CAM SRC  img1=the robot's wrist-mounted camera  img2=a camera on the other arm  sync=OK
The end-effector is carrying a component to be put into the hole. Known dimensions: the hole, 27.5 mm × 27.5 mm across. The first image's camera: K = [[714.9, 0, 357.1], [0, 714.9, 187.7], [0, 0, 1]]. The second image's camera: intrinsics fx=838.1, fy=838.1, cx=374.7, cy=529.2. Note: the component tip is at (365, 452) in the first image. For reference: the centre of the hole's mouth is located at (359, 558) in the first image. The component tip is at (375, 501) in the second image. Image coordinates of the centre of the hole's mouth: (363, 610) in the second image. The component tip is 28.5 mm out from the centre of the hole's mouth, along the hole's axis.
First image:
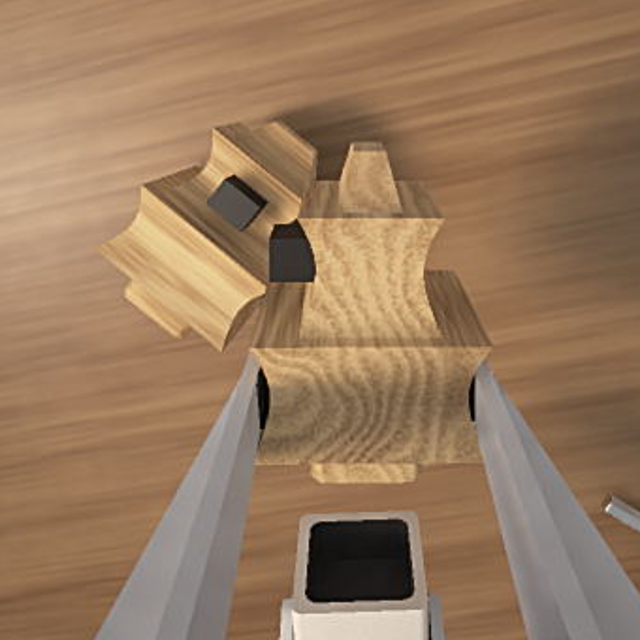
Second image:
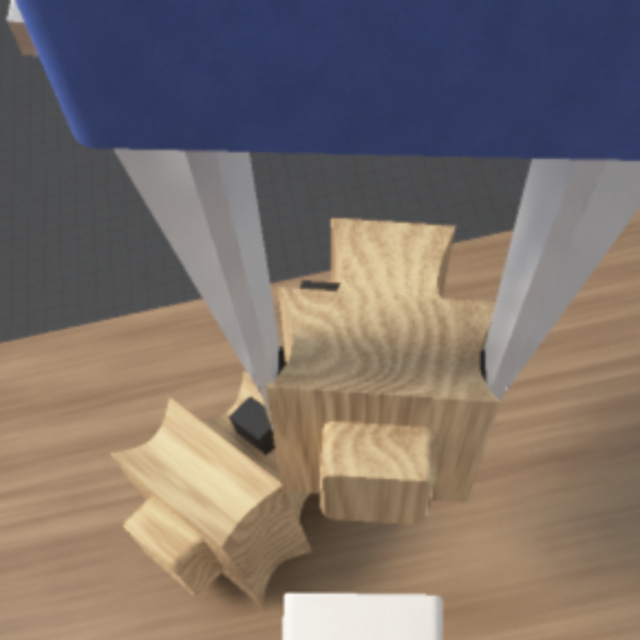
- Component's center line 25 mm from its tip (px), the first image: (366, 363)
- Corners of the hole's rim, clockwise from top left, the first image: (310, 521), (407, 518), (415, 599), (304, 603)
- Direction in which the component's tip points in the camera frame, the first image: [-0.01, 0.98, 0.19]
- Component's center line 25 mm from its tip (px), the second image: (380, 413)
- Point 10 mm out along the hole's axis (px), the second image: (364, 568)
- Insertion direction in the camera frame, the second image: [-0.01, 0.95, -0.30]
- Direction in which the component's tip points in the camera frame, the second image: [-0.05, 0.92, -0.39]
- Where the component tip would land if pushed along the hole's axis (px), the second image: (374, 615)
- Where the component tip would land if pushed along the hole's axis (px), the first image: (368, 542)

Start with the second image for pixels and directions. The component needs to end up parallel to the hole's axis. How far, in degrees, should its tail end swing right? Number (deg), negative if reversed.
-2.5

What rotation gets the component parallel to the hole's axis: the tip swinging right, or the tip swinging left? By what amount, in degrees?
2.5° right

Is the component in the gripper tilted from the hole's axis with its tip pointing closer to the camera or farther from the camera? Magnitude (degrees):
5.5° closer

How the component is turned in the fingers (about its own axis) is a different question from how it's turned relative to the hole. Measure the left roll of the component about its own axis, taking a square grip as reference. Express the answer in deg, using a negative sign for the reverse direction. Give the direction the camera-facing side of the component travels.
-1.1

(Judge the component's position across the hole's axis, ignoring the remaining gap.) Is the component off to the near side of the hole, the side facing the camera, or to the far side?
far

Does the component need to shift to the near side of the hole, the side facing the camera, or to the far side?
near

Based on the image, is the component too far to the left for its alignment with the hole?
No
